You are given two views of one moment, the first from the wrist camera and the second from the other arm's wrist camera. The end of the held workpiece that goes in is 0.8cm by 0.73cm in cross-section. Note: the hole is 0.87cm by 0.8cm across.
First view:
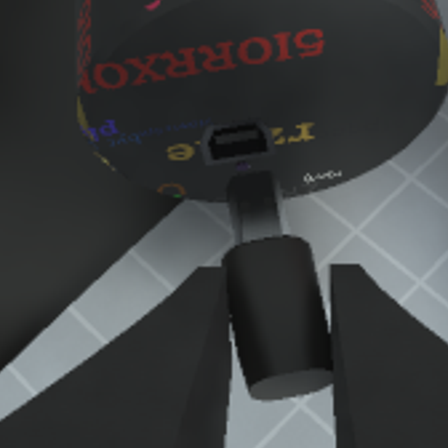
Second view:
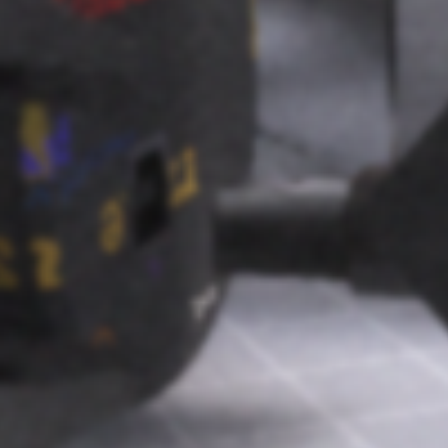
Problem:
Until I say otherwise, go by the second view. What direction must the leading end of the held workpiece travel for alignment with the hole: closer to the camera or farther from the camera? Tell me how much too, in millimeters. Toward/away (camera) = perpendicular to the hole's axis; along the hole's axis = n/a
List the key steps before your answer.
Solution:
The second view: tip at (225, 223), hole at (149, 195)
The first view: tip at (251, 185), hole at (237, 141)
Let g be the gap along the axis, d the offset away from the second view's camera, and s the offset downward in the second view
s ≈ 2.1 mm
In the second view it looks 6.8 mm out along the axis: 0.93 g + 0.37 d = 6.8
In the first view it looks 1.3 mm across the axis (right is positive): 0.97 d - 0.24 s = 1.3
Solving: g = 6.6 mm, d = 1.9 mm
So: 1.9 mm closer
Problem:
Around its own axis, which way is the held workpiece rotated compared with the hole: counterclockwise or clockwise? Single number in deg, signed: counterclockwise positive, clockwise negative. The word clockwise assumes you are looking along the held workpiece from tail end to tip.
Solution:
-3
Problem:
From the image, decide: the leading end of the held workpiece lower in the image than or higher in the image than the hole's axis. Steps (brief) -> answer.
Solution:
Tip at (225, 223), hole at (149, 195)
Gap along the axis ≈ 6.6 mm
Pushed straight in, it lands at (156, 219)
Its miss has a component of 23.1 px down in the image
Scale that way ≈ 11.17 px/mm
Offset = 23.1 / 11.17 = 2.1 mm
So: lower
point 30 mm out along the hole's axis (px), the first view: (262, 322)
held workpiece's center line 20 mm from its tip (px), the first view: (275, 304)
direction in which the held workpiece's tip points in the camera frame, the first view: [-0.20, -0.91, 0.36]
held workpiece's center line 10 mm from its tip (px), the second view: (336, 228)
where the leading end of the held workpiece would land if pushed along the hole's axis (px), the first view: (246, 149)
